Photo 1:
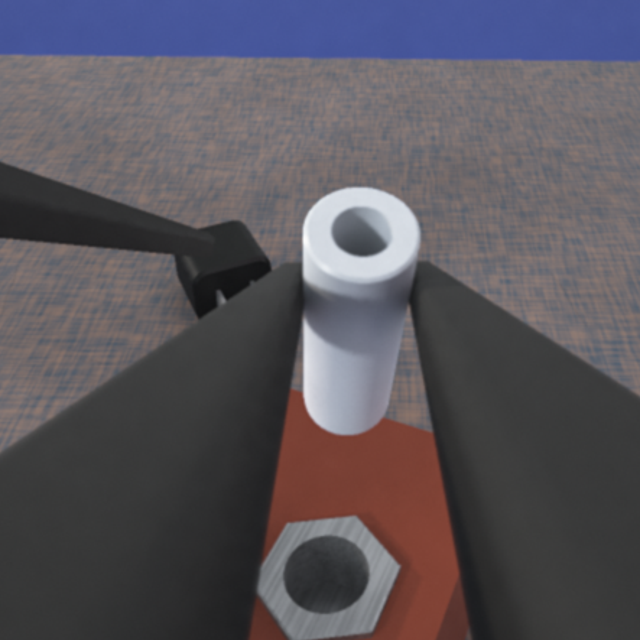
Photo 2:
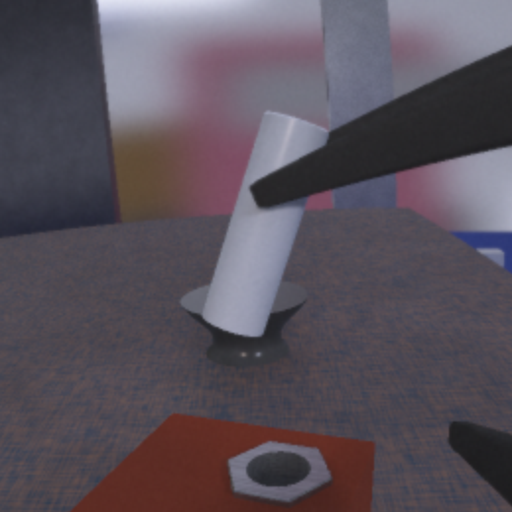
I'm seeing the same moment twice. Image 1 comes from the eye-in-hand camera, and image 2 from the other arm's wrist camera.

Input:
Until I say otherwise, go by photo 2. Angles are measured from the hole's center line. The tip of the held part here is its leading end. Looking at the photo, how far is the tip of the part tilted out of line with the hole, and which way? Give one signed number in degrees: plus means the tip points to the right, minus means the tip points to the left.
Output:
-21°

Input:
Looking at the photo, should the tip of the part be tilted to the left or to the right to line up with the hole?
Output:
To the right.

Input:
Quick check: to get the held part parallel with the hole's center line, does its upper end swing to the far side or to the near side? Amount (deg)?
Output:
near side, 4°

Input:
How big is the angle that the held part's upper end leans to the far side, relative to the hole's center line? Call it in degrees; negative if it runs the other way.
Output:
+4

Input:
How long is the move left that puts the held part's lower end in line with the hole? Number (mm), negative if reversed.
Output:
-9

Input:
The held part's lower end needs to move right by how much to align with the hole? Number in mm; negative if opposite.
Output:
+9

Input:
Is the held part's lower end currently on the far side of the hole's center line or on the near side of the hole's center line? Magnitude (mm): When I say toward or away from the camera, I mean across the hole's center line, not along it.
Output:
far side, 4 mm

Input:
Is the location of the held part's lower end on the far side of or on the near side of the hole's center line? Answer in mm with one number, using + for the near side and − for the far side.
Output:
-4
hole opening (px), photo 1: (326, 572)
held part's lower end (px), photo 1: (346, 394)
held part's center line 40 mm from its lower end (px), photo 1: (358, 271)
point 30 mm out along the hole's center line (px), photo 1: (321, 467)
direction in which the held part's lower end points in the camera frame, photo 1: [-0.07, 0.60, 0.80]
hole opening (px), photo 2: (278, 468)
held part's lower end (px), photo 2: (232, 323)
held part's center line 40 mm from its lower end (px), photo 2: (284, 161)
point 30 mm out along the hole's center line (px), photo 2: (274, 361)
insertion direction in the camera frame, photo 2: [0.08, 0.90, 0.43]
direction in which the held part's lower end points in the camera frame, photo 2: [-0.29, 0.88, 0.37]
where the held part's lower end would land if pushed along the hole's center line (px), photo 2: (242, 461)
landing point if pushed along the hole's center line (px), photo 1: (349, 532)

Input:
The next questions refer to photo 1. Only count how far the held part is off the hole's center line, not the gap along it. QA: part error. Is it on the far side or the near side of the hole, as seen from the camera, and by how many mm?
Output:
Far side, 9 mm
